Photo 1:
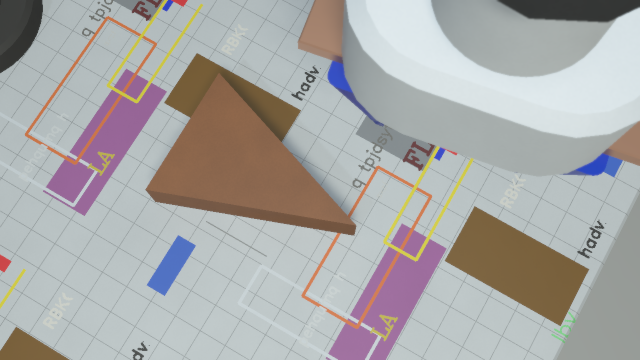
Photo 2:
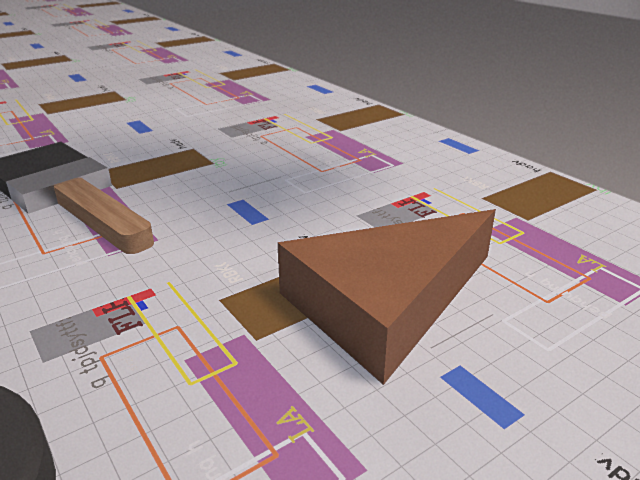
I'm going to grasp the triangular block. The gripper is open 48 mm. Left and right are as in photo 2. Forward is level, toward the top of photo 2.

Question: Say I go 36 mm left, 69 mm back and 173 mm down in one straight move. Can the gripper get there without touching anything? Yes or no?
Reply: No
